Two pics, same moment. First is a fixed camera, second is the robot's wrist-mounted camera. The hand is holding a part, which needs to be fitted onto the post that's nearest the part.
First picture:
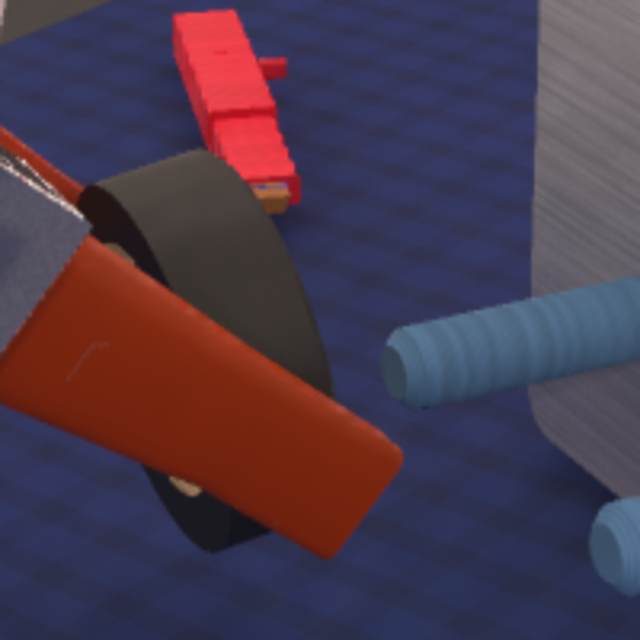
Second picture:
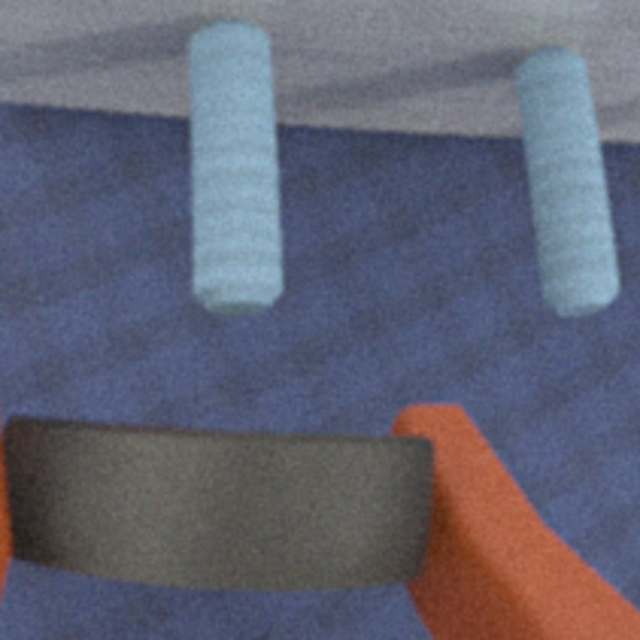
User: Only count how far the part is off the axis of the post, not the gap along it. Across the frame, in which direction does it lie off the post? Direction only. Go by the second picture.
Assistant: left
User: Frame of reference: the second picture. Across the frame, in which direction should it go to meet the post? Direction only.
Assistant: right
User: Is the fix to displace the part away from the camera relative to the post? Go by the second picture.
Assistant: Yes
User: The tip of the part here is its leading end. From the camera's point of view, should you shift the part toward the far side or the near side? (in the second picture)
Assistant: The far side
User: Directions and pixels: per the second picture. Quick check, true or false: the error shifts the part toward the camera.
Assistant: True
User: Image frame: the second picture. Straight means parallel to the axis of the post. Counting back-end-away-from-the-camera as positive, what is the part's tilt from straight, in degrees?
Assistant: 8 degrees
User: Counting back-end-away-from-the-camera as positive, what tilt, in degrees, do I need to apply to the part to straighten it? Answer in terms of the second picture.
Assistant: -8 degrees
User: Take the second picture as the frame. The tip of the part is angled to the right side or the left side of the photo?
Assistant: It is angled to the right side.
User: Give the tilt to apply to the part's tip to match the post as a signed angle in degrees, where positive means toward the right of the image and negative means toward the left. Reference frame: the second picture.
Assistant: -5°
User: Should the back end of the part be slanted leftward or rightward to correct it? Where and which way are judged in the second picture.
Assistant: It should be slanted rightward.
